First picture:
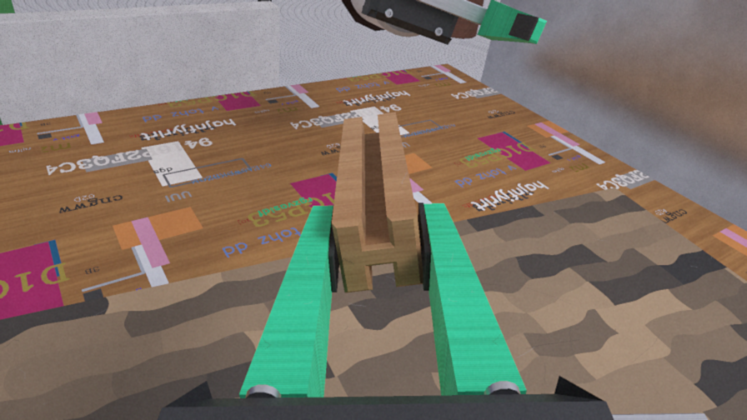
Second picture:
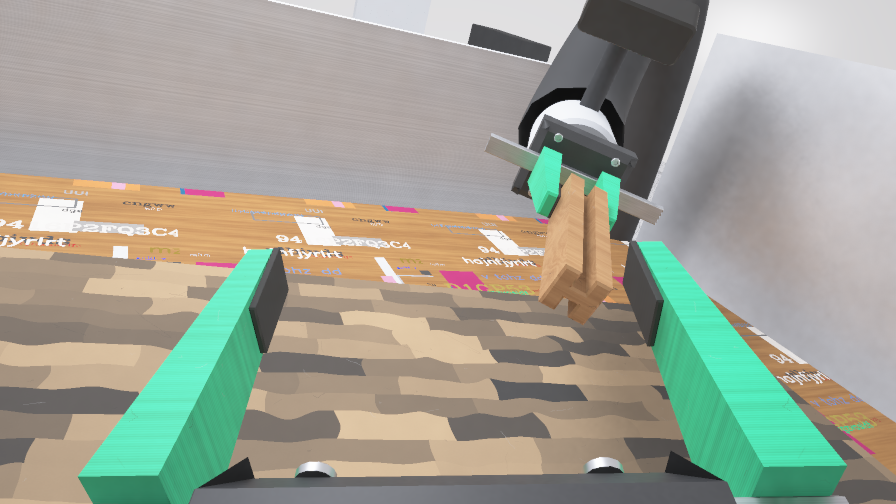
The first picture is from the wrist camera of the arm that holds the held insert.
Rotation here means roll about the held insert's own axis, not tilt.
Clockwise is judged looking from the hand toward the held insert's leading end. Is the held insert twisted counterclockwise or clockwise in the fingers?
Counterclockwise
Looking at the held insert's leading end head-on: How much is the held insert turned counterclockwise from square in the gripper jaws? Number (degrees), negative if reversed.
-6
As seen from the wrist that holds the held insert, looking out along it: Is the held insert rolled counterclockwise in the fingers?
Yes
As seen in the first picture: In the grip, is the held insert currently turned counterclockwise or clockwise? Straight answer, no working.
Counterclockwise
